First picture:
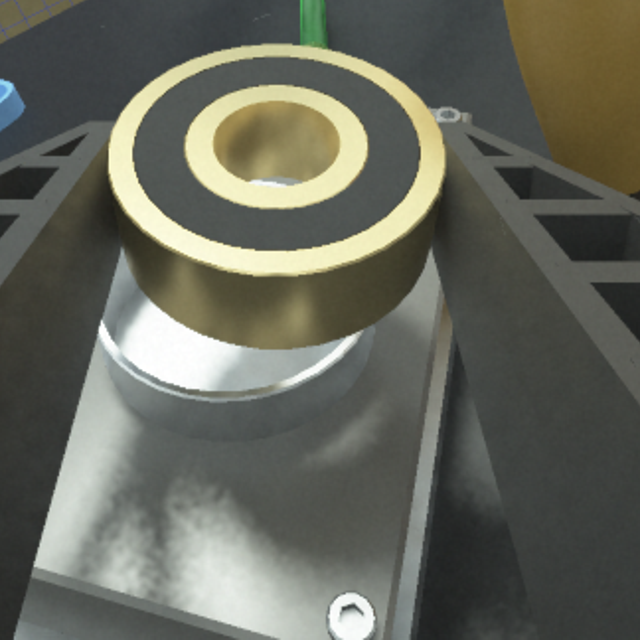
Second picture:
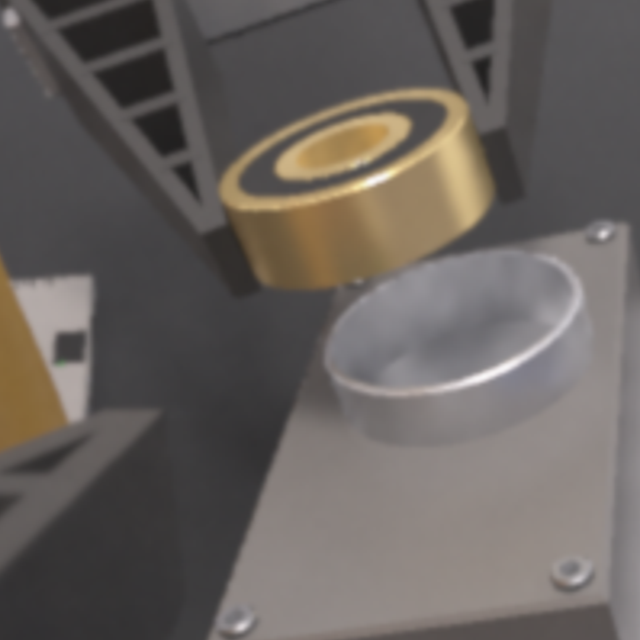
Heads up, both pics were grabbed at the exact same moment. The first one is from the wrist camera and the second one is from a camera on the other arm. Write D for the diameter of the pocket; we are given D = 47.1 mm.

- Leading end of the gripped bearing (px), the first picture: [276, 217]
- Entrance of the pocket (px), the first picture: [233, 274]
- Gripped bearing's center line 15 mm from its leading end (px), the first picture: [276, 145]
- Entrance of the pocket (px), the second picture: [450, 316]
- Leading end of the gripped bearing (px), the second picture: [373, 224]
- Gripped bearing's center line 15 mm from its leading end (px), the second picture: [343, 149]
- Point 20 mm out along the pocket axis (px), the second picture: [420, 222]
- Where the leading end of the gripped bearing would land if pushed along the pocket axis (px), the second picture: [404, 315]
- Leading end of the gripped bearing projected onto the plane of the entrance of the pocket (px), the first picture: [281, 300]

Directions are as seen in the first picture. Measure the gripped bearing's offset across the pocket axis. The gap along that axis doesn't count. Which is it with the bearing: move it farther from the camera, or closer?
Move it farther from the camera, 7 mm.

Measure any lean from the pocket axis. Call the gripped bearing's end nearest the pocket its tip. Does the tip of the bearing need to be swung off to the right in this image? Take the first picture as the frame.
Yes.

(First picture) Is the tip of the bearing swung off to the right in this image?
No.

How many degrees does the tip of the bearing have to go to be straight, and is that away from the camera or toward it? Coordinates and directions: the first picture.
3.0°, toward the camera

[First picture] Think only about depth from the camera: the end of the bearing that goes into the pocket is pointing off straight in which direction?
Away from the camera

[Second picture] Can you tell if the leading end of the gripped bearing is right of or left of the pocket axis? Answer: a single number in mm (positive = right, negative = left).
-8

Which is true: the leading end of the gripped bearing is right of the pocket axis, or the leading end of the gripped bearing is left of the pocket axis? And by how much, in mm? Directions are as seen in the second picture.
Left, 8 mm

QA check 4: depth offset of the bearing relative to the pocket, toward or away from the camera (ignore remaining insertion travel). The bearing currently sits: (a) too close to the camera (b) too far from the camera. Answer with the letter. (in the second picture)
b

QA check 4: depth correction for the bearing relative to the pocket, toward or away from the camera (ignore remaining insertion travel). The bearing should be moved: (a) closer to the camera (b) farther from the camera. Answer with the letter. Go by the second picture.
a
